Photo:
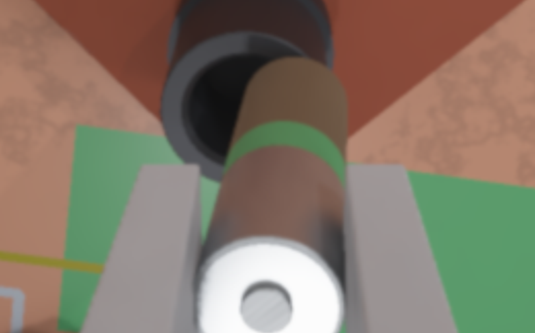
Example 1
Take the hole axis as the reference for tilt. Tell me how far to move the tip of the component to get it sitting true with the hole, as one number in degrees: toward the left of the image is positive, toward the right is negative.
4.0°
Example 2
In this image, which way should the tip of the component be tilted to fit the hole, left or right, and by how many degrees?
Left, 4.0 degrees
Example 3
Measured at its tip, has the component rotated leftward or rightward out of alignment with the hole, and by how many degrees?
Rightward, 4.0°
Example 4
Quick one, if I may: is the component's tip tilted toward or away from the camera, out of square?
Away
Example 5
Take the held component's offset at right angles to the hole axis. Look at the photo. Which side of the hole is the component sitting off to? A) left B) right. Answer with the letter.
B
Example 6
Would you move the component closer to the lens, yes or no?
No
